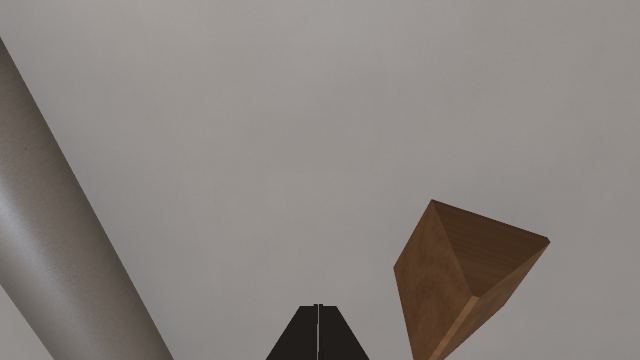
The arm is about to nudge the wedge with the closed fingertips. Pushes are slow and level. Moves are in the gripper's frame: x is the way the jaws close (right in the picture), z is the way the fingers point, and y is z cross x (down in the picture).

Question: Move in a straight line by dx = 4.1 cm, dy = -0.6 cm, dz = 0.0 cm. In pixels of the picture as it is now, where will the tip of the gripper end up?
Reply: (466, 305)

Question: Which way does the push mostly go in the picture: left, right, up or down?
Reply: right

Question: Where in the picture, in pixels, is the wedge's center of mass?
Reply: (464, 277)

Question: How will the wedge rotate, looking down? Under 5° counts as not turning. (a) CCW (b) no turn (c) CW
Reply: c
